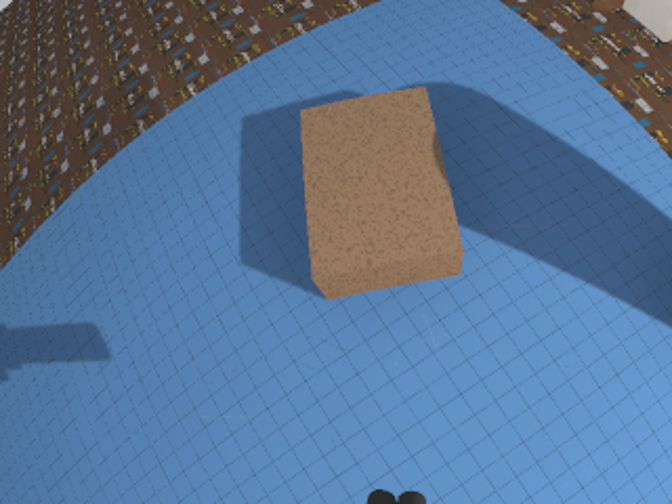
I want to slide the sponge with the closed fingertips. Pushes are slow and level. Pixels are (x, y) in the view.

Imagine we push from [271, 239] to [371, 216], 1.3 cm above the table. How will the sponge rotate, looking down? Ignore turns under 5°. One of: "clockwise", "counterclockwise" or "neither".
counterclockwise
